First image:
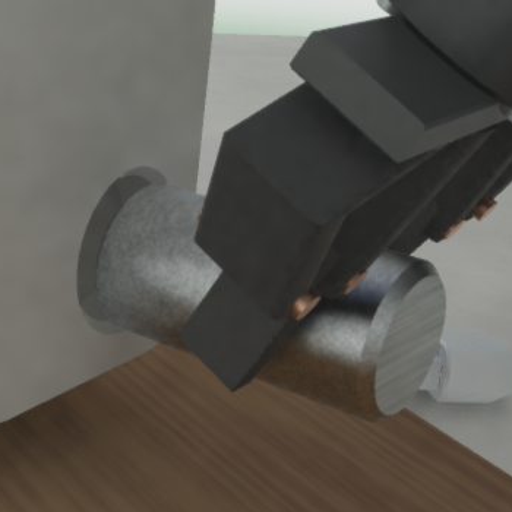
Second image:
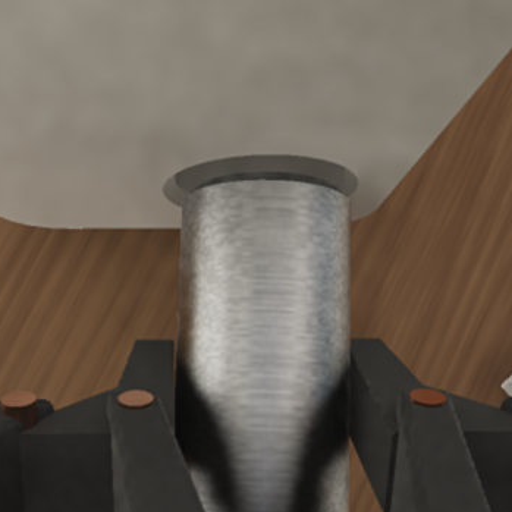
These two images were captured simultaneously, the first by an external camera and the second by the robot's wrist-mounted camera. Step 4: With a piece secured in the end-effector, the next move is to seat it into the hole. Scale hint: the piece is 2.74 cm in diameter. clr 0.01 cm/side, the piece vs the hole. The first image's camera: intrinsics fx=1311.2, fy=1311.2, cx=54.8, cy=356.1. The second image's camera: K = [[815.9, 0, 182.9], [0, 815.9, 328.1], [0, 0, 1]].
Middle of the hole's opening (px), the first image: x=128, y=251
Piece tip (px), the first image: x=135, y=253
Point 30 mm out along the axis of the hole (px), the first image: x=272, y=293
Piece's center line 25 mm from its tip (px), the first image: x=250, y=292
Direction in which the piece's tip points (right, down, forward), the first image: [-0.76, -0.31, 0.57]
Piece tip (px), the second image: x=266, y=194
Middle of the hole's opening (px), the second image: x=259, y=189
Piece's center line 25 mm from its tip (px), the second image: x=262, y=346
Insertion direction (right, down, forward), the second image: [-0.01, -0.99, 0.15]
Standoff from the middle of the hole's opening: 0.7 mm
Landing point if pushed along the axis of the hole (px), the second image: x=266, y=190
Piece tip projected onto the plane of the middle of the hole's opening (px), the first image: x=132, y=252

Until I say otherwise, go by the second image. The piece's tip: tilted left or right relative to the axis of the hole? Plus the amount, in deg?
3° right

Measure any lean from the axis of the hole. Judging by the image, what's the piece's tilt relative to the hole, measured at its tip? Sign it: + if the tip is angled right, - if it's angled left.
3°

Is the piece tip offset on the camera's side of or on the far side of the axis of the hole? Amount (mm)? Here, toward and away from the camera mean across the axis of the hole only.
0.7 mm to the far side

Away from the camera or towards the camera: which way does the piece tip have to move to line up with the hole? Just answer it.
Towards

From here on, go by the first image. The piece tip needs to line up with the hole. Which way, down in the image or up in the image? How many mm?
0.1 mm up
